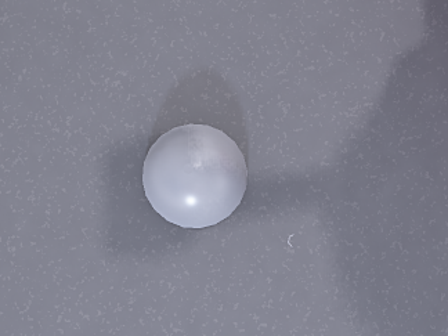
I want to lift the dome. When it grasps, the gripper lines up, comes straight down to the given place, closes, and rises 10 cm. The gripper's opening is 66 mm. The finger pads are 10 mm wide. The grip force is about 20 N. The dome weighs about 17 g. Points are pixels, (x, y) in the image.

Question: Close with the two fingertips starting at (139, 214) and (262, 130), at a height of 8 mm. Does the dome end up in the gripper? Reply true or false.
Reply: true
